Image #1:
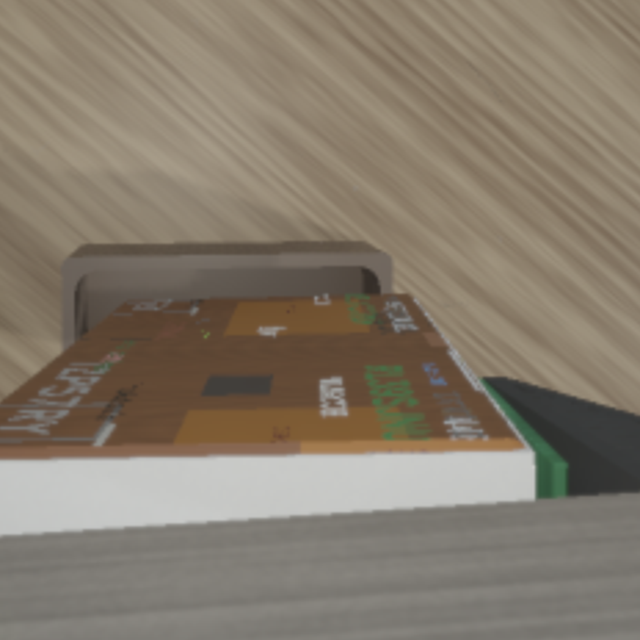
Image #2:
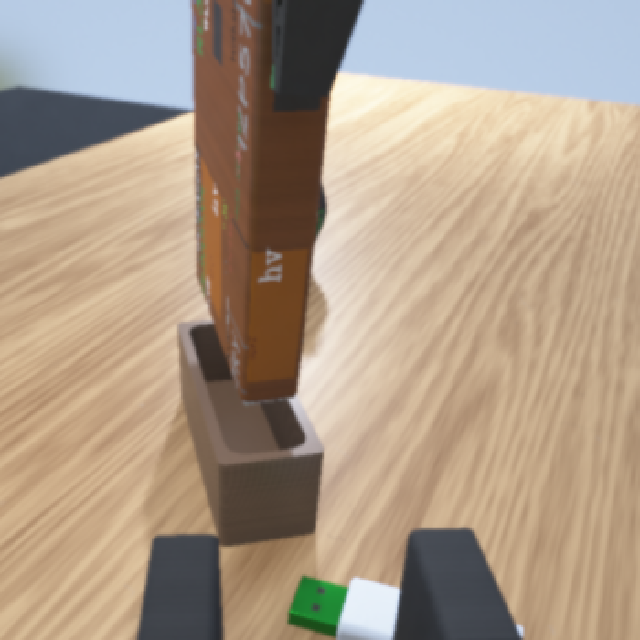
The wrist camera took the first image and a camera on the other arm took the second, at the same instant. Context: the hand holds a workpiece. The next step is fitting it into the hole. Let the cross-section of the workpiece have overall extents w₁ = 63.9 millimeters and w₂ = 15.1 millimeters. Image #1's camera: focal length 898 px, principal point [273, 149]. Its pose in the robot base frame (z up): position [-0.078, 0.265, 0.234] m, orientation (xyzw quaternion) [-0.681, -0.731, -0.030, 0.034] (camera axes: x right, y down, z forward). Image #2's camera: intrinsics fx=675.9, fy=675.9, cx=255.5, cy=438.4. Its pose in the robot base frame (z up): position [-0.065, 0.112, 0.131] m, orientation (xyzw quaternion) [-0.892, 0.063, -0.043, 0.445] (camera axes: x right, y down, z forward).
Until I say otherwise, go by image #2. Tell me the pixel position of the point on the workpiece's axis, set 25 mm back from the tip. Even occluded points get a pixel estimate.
[244, 253]
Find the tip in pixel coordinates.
[242, 332]
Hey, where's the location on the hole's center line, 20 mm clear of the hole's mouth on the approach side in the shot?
[241, 315]
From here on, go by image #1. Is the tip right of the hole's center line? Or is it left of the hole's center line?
right
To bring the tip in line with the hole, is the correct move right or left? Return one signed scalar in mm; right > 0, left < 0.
-7.8
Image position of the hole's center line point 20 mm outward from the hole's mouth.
[234, 331]
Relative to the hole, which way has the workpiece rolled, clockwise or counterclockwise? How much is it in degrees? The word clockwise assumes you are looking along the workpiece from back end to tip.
1° counterclockwise
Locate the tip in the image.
[268, 331]
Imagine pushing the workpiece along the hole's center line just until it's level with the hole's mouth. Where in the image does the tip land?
[264, 321]
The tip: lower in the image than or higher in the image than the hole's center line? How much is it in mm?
1.8 mm lower
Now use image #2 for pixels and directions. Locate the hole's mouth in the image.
[241, 378]
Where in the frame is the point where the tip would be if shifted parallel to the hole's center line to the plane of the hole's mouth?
[241, 364]
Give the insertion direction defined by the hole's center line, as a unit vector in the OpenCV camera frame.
[-0.02, 0.80, 0.60]
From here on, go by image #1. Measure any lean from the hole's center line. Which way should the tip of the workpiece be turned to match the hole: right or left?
Left
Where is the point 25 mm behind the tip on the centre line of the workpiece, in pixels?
[262, 356]
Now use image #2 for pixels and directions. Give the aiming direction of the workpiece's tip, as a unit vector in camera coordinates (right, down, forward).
[-0.04, 0.72, 0.70]
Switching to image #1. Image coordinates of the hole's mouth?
[230, 314]
